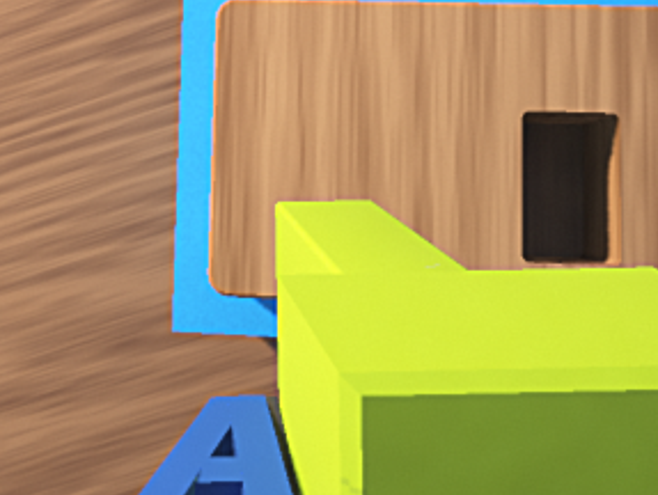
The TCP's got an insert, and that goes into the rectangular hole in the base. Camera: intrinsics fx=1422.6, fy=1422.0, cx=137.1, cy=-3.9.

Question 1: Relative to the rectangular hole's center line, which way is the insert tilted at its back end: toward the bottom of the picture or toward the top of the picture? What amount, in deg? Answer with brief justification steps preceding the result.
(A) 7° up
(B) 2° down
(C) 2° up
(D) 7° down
Tip at [326, 281]
50 mm back along its center line: [410, 387]
If it were straight, that would be at [325, 313]
The difference has a component of 73.7 px toward the bottom of the picture
At about 11.58 px/mm, that's 73.7 / 11.58 = 6.4 mm
Its back end leans asin(6.4 / 50) = 7° that way, so its tip points toward the top of the picture
=> D

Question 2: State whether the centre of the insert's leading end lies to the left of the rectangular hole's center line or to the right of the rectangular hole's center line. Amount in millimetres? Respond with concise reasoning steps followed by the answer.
Tip at [326, 281], rectangular hole at [571, 187]
Gap along the axis ≈ 20.7 mm
Pushed straight in, it lands at [326, 273]
Its miss has a component of 246.9 px to the left
Scale that way ≈ 7.46 px/mm
Offset = 246.9 / 7.46 = 33.1 mm
=> Left, 33.1 mm

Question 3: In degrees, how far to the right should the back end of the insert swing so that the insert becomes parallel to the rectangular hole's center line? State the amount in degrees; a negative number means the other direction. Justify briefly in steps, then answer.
Tip at [326, 281]
50 mm back along its center line: [410, 387]
If it were straight, that would be at [325, 313]
The difference has a component of 83.7 px to the right
At about 11.44 px/mm, that's 83.7 / 11.44 = 7.3 mm
Its back end leans asin(7.3 / 50) = 8° that way, so its tip points to the left
=> -8

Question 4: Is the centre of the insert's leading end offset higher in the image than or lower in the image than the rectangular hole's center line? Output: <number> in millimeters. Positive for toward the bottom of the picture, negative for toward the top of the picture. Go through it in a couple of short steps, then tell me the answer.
Tip at [326, 281], rectangular hole at [571, 187]
Gap along the axis ≈ 20.7 mm
Pushed straight in, it lands at [326, 273]
Its miss has a component of 86.5 px toward the bottom of the picture
Scale that way ≈ 7.41 px/mm
Offset = 86.5 / 7.41 = 11.7 mm
=> 11.7

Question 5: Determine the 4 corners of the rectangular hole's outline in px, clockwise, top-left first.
[522, 110], [620, 113], [621, 266], [521, 262]

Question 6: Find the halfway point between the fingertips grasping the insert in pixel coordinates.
[462, 432]

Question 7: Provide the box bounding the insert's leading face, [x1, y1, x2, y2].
[275, 200, 377, 363]

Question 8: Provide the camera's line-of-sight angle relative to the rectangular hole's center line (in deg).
9°

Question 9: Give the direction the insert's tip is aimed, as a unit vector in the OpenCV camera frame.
[-0.02, 0.01, 1.00]

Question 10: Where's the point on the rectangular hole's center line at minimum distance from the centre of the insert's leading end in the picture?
[599, 186]
